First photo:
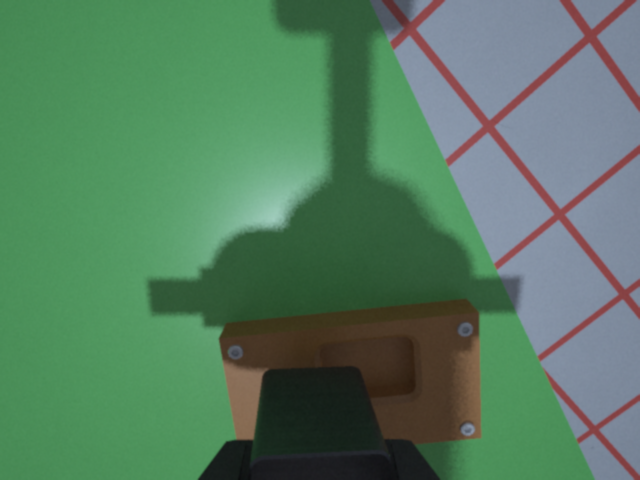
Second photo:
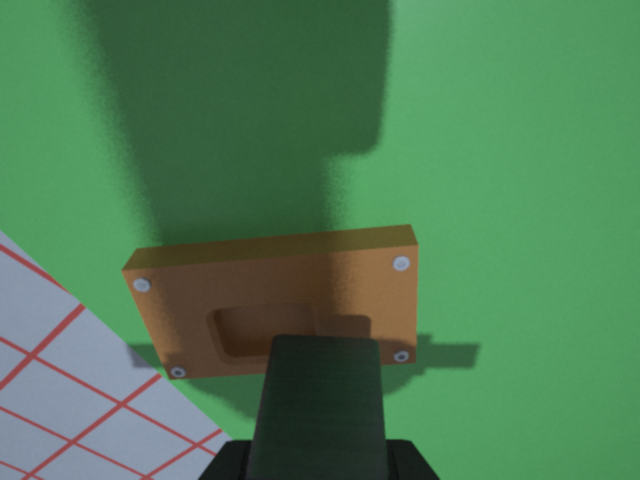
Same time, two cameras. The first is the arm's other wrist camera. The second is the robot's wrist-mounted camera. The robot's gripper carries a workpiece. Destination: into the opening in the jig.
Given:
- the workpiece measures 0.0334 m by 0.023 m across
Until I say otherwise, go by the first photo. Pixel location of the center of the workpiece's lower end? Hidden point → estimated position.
[312, 398]
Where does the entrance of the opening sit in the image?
[369, 372]
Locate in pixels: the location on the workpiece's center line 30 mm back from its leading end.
[317, 460]
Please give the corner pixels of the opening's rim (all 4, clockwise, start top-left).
[318, 347], [414, 338], [417, 397], [325, 406]
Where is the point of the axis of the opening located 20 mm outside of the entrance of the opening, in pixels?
[376, 407]
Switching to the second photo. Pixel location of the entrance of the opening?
[265, 335]
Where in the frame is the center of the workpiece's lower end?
[325, 358]
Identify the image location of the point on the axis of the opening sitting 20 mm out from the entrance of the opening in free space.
[258, 382]
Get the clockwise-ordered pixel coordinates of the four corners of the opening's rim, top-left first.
[209, 313], [310, 305], [318, 355], [225, 362]
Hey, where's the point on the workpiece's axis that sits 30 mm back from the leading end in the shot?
[319, 452]
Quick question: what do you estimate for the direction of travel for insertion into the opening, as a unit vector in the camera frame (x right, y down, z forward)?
[0.00, -0.52, 0.85]
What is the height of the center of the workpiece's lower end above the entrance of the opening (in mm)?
12.1 mm
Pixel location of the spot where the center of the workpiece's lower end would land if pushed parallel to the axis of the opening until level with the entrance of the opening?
[324, 331]
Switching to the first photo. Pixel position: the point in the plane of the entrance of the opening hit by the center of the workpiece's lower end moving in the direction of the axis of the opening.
[312, 377]
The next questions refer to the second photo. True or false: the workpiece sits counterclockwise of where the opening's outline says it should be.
False.
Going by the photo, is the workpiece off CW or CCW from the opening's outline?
It's off 6° CW.
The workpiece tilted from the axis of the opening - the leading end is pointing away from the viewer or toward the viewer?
Toward
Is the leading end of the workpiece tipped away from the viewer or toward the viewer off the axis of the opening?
Toward
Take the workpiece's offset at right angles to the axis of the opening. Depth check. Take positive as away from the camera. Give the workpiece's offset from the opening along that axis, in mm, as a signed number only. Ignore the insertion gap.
-3.7
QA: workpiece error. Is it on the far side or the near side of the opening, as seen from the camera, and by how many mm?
Near side, 3.7 mm
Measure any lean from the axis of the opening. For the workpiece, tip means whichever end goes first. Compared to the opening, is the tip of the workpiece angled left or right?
Right.
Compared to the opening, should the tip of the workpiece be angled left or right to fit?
Left.
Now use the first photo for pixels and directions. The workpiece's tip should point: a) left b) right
b
